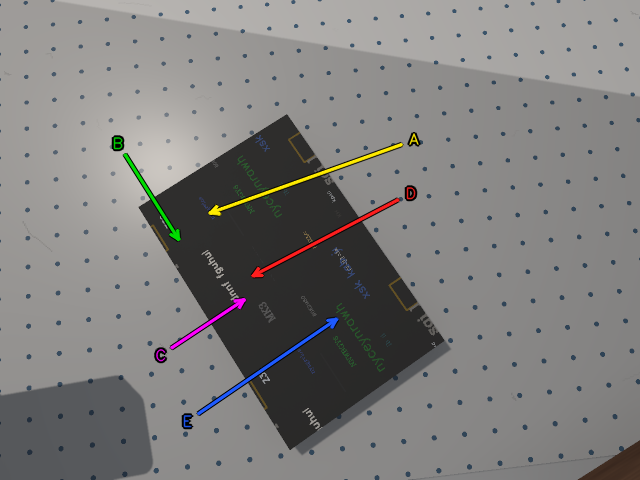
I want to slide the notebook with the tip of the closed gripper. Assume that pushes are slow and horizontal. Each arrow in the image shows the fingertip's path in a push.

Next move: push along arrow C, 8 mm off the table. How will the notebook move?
It slides along with almost no turn.
